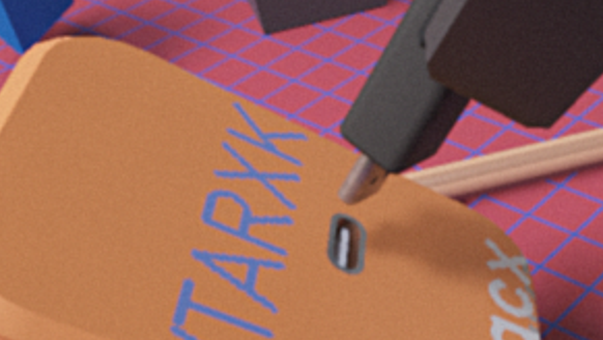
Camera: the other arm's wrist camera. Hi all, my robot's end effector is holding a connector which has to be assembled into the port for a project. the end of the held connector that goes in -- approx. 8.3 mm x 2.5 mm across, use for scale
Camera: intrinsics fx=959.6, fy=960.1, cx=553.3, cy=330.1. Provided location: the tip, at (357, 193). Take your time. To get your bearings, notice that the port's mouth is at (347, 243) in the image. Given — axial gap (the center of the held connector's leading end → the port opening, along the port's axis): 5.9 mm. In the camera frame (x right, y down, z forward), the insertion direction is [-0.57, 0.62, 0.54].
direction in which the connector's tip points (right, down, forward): [-0.56, 0.70, 0.44]
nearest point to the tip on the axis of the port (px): (370, 208)
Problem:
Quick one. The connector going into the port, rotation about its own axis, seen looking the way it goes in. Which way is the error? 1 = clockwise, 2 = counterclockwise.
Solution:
1
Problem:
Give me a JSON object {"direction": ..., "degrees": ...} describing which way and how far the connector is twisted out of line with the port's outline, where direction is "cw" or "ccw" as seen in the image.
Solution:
{"direction": "cw", "degrees": 29}
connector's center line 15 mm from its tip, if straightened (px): (423, 94)
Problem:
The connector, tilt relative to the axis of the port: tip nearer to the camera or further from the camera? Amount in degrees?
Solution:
nearer, 7 deg
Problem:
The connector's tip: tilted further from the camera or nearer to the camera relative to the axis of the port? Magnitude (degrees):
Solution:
nearer, 7 deg
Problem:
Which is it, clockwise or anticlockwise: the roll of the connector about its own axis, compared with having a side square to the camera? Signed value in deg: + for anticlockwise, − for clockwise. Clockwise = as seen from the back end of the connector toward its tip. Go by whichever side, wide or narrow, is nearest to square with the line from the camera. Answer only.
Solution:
-14
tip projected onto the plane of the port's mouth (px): (334, 228)
